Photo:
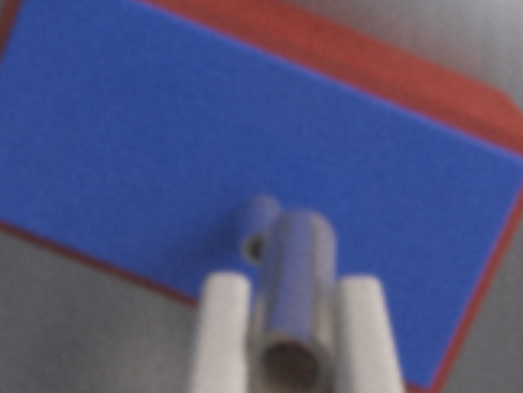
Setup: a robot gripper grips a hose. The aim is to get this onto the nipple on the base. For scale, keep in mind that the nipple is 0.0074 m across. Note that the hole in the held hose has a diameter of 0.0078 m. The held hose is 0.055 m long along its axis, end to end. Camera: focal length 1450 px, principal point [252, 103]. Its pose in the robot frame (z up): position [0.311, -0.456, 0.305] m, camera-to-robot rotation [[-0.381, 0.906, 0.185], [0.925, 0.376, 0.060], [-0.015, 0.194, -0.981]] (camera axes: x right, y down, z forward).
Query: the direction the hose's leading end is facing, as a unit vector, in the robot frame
[-0.01, 0.04, -1.00]
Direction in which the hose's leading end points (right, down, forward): [0.06, -0.19, 0.98]
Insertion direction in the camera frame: [0.01, -0.19, 0.98]
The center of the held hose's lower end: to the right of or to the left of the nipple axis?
Right
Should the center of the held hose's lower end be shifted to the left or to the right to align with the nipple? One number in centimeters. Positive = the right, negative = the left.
-0.63
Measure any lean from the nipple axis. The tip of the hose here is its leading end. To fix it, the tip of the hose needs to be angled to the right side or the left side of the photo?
It needs to be angled to the left side.
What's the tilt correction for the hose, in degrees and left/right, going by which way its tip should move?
2° left
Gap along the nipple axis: 0.05 cm
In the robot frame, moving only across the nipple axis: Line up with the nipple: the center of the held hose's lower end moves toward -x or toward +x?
+x
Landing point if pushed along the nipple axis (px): [299, 241]
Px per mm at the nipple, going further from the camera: 6.0
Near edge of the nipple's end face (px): [259, 232]
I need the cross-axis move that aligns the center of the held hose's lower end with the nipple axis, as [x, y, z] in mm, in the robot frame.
[3.7, -5.3, 0.0]
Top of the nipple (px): [259, 249]
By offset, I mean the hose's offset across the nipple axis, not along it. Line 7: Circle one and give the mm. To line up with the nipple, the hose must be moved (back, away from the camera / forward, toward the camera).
Back, away from the camera, 1.3 mm
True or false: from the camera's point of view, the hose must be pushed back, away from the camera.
True
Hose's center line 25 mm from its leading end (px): [294, 292]
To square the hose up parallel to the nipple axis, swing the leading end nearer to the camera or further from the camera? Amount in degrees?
0°
